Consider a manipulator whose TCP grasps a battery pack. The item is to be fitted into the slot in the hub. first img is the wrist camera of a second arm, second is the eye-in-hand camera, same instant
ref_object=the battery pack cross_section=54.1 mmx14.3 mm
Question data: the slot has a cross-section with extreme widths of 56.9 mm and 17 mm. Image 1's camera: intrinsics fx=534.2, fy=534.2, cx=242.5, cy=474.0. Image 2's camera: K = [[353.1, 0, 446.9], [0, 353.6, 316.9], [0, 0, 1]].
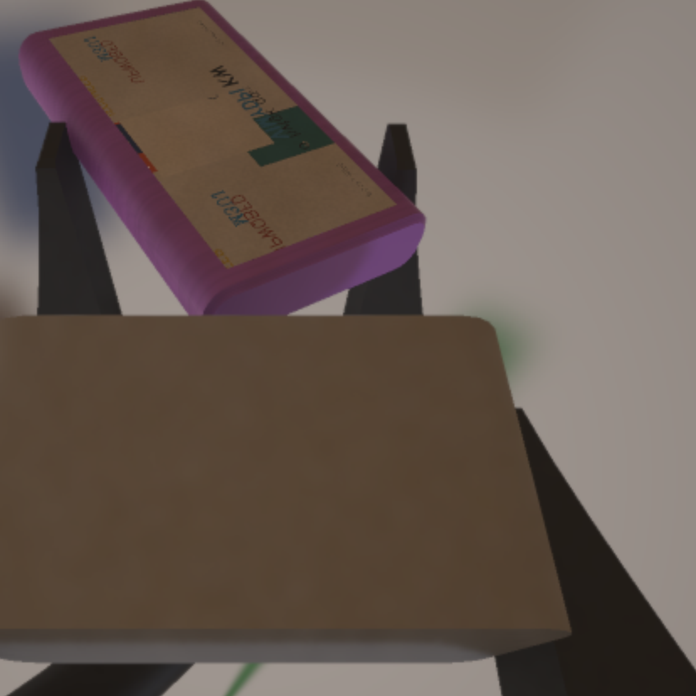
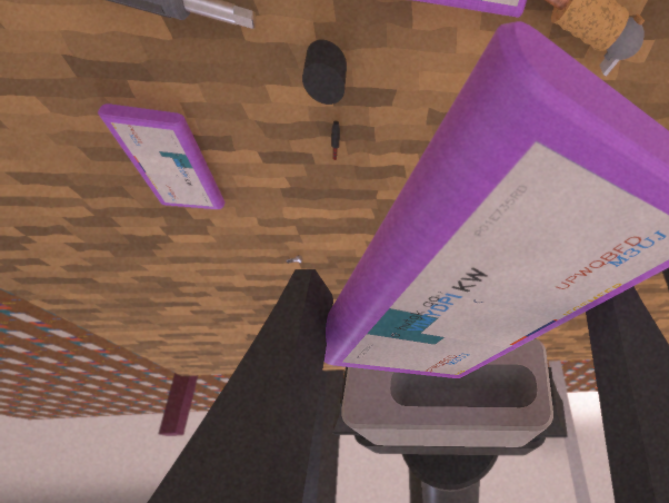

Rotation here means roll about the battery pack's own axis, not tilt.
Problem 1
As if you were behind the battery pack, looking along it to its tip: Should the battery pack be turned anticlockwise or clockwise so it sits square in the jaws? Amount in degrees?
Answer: clockwise, 5.6°

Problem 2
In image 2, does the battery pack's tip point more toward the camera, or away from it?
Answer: away
